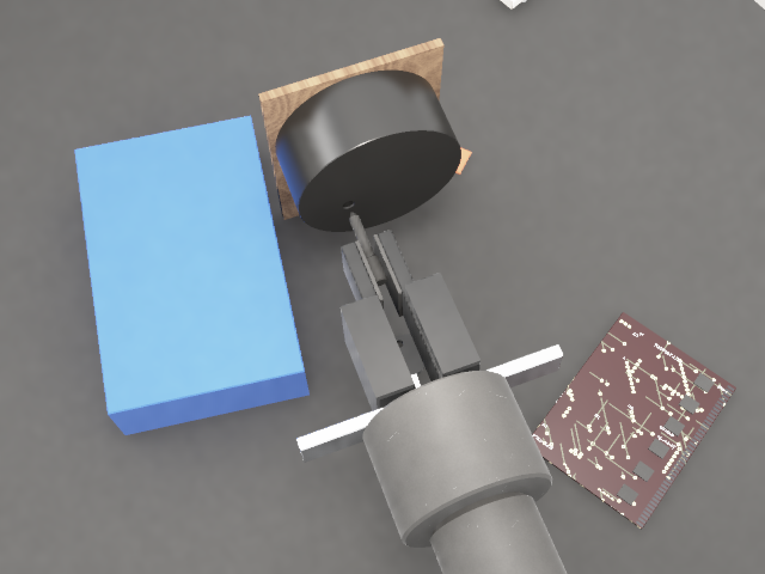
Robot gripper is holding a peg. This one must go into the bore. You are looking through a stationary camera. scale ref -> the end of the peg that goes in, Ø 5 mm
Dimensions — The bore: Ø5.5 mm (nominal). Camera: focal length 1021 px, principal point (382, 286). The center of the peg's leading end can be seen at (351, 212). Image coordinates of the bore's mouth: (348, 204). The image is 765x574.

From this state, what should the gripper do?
It's lined up and straight, so slide it straight in.
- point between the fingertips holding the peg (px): (366, 250)
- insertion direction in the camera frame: [-0.35, -0.86, 0.38]
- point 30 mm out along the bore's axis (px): (370, 258)
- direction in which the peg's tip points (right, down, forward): [-0.35, -0.85, 0.38]
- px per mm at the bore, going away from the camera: 1.0
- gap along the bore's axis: 4.5 mm
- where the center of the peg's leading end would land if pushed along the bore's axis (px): (348, 204)
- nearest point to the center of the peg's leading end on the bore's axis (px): (351, 212)
